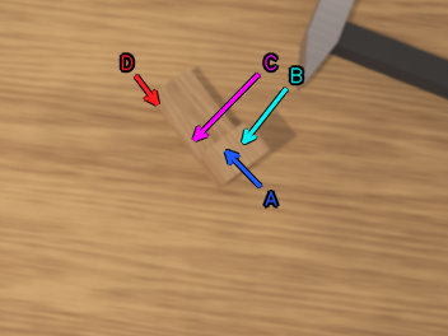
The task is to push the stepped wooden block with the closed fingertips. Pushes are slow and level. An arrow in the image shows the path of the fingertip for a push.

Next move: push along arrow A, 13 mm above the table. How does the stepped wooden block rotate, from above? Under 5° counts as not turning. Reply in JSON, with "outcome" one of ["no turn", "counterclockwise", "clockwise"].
{"outcome": "no turn"}
